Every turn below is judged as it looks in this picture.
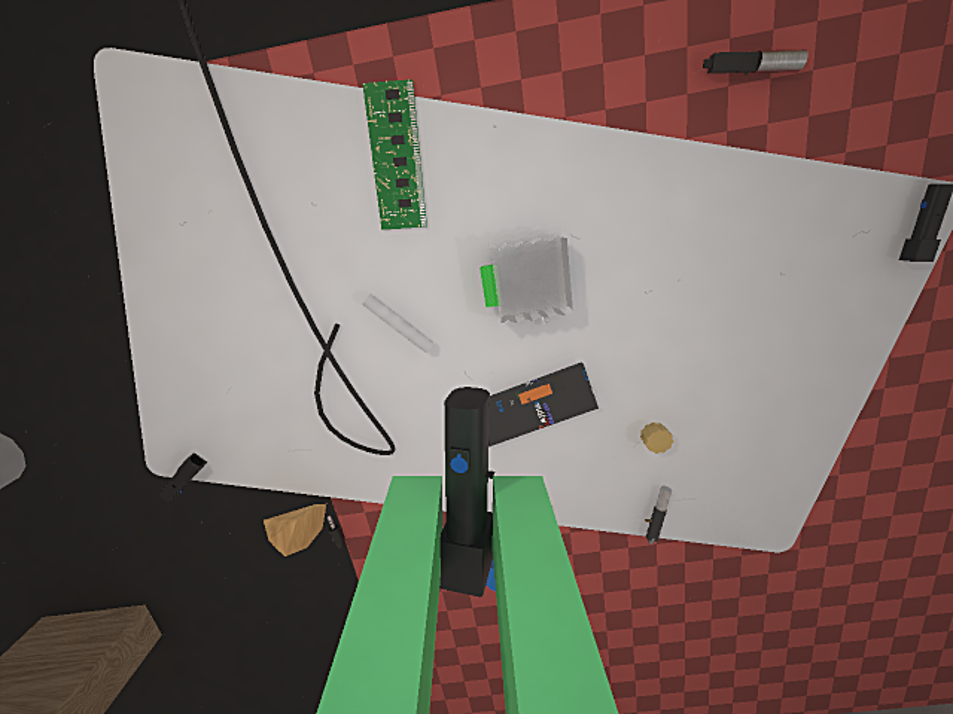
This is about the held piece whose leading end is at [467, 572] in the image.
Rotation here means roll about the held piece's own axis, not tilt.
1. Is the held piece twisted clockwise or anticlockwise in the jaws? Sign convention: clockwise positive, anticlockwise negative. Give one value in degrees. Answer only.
14
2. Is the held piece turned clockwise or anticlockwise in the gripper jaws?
clockwise
